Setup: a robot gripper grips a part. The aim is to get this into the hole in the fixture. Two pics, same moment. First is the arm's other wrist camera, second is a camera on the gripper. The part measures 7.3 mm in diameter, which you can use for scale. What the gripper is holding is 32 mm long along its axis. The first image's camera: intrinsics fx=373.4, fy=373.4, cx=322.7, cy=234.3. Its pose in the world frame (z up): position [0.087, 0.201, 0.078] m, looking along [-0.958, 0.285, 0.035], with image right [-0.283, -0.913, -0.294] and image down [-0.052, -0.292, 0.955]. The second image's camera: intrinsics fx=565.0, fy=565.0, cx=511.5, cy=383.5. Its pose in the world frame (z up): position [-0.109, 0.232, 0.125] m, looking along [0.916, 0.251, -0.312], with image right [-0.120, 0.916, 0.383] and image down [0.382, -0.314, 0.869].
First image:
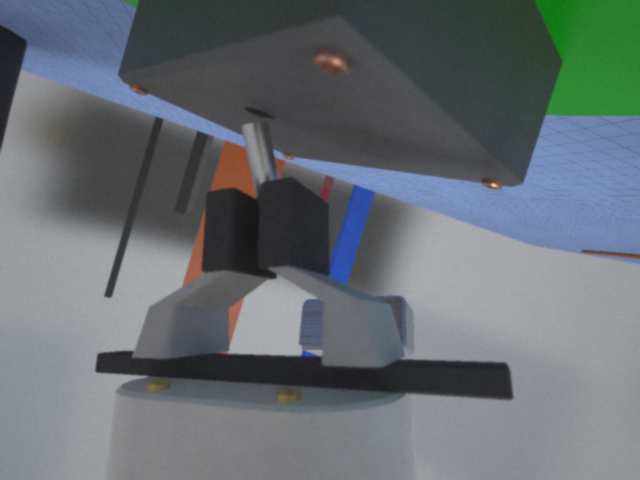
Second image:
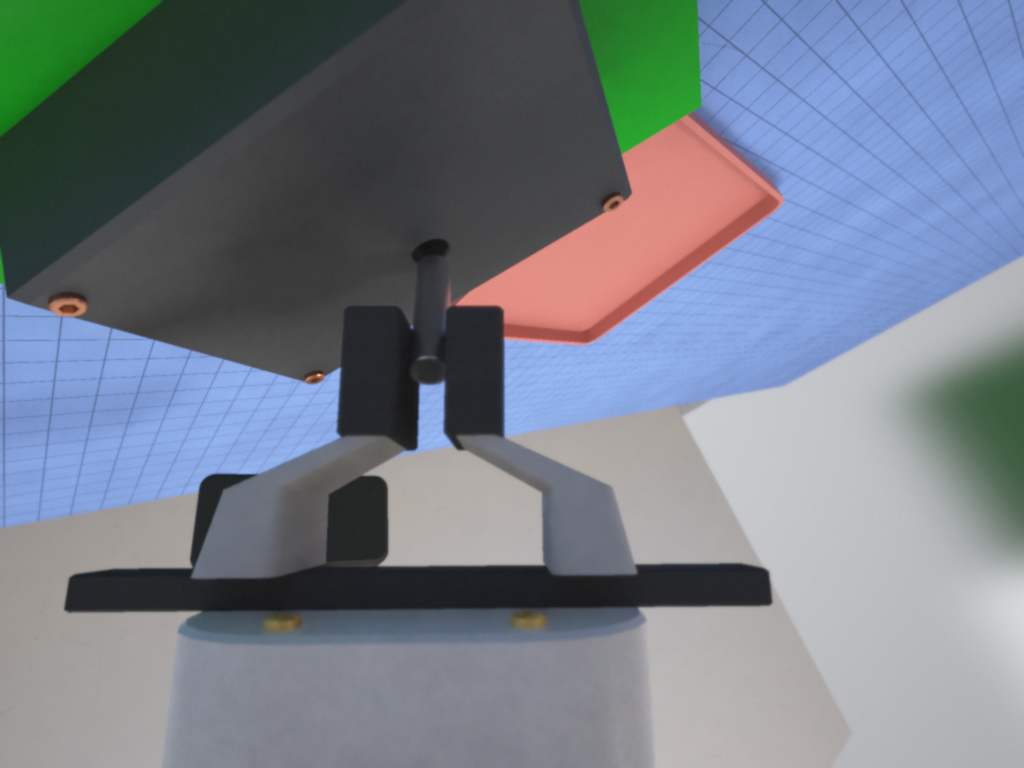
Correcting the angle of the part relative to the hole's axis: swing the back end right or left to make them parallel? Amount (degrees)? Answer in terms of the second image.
Right, 14°
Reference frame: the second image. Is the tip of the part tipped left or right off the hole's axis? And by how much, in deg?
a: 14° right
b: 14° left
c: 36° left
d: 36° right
a
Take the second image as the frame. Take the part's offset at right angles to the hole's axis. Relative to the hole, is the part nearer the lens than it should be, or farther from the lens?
Farther
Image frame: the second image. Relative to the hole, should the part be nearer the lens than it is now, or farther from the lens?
Nearer
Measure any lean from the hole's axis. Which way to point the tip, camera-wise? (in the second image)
Toward the camera.
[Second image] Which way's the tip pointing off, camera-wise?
Away from the camera.
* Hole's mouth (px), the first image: (259, 114)
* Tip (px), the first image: (254, 123)
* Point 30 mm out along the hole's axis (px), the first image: (228, 218)
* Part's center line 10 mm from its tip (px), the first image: (262, 160)
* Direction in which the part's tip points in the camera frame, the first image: [-0.16, -0.95, -0.29]
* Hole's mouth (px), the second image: (430, 252)
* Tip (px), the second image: (434, 269)
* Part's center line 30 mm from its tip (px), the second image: (429, 364)
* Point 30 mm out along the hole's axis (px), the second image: (481, 371)
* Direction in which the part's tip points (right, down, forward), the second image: [-0.07, -0.72, 0.69]
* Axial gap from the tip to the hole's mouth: 3.1 mm
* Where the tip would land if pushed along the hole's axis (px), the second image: (429, 257)
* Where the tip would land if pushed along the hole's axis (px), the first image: (257, 111)
